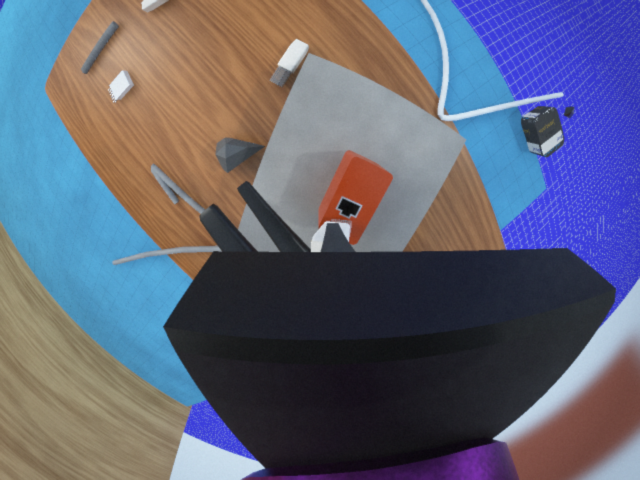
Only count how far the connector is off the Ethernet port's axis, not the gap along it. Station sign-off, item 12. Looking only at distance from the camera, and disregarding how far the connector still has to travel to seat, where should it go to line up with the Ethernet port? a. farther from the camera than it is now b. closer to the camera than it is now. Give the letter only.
b

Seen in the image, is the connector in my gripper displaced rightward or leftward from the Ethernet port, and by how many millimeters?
Leftward, 6.9 mm

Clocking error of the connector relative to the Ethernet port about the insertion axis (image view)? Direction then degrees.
CCW 24 deg

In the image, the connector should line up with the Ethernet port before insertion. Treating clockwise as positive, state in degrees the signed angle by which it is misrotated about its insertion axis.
-24°
